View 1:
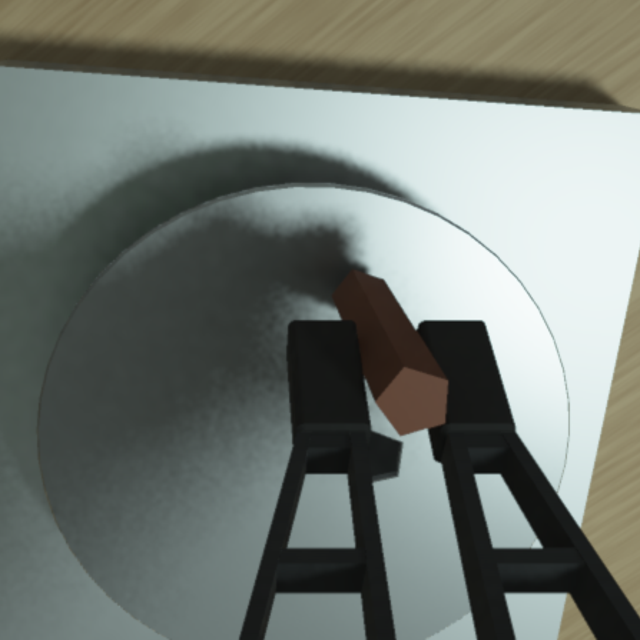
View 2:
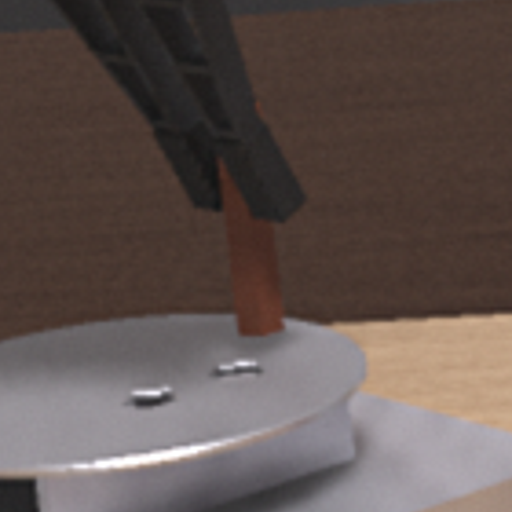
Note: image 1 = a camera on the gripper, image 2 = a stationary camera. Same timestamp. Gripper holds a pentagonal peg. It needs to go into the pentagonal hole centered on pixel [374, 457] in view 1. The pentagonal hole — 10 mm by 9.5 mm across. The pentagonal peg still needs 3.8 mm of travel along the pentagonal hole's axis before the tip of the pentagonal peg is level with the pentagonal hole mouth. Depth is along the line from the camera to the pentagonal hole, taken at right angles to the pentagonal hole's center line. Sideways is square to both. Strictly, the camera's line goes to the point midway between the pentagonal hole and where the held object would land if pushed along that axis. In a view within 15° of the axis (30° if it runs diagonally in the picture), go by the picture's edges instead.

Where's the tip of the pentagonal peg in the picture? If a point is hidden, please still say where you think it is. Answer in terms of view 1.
[360, 295]
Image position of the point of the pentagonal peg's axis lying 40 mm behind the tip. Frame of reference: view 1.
[411, 396]
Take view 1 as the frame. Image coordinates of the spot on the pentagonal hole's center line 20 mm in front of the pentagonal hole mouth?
[395, 519]
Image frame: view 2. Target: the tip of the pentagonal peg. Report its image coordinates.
[260, 330]
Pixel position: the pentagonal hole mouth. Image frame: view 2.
[150, 399]
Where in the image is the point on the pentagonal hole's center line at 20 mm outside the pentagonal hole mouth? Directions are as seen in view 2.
[136, 288]
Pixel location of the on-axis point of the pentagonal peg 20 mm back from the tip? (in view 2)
[248, 222]
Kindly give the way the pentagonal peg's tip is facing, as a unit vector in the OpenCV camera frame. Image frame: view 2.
[0.11, 0.99, 0.11]
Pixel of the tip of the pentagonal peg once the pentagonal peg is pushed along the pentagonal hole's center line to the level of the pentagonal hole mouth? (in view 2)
[263, 350]
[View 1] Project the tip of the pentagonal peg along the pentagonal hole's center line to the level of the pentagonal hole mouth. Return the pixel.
[356, 288]
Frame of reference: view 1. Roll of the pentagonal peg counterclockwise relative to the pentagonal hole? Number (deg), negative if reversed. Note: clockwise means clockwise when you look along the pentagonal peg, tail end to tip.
4
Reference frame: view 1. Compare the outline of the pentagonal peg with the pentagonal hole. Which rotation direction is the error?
Counterclockwise
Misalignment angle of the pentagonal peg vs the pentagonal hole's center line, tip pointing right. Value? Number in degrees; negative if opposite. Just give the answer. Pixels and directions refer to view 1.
0
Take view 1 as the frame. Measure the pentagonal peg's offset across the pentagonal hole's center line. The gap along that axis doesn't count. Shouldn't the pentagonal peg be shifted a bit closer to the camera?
No
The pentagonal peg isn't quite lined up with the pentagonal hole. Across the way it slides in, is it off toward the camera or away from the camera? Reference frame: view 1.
toward
